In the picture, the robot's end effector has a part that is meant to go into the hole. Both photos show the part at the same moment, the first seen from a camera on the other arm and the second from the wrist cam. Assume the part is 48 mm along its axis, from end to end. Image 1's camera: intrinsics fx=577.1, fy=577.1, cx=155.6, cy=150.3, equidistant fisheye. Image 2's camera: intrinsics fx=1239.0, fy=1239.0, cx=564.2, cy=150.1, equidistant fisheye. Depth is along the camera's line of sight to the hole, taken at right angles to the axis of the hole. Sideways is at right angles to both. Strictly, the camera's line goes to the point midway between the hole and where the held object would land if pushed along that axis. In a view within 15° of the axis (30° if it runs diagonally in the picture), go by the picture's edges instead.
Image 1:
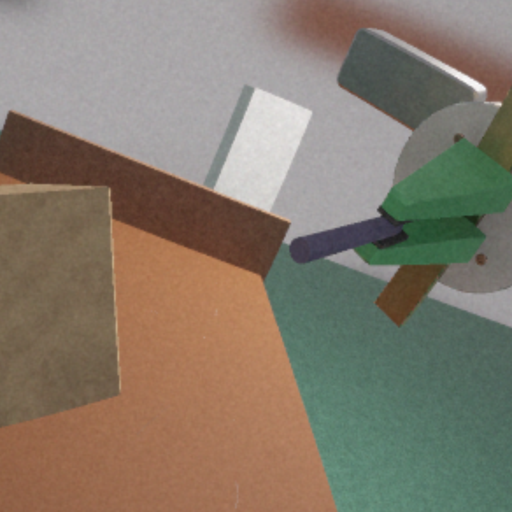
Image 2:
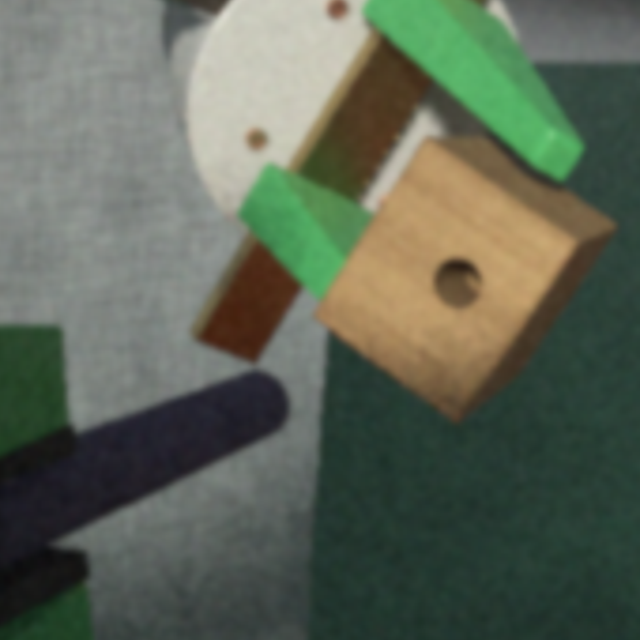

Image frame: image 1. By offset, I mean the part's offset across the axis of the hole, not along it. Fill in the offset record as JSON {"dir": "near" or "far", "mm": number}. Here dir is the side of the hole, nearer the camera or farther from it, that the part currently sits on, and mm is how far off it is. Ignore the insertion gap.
{"dir": "far", "mm": 2.5}
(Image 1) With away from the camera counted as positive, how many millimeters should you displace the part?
-2.5 mm
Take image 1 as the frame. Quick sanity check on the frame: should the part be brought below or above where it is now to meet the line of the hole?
Above
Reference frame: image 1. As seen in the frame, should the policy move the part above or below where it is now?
Above
